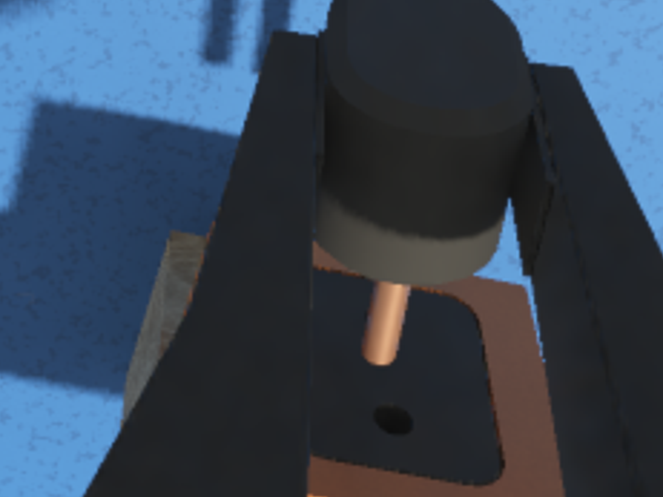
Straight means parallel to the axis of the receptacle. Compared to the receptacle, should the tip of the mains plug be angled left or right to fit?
Left.
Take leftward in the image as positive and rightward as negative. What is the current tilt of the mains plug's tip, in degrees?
-8°
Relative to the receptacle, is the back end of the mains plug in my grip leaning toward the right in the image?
No
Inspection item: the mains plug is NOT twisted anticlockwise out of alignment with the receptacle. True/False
True
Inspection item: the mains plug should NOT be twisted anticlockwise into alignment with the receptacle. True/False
False
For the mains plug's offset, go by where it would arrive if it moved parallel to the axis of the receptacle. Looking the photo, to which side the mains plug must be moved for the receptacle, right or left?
Right
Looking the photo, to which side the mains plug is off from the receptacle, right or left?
Left
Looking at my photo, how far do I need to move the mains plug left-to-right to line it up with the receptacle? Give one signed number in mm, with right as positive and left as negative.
+4.6 mm
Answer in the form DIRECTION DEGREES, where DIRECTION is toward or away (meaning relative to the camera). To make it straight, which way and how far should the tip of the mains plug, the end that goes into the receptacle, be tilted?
toward 2
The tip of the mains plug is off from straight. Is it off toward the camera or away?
away
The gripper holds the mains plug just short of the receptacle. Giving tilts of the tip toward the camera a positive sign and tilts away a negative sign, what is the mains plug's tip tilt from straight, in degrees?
-2°
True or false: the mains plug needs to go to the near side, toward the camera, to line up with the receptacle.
False
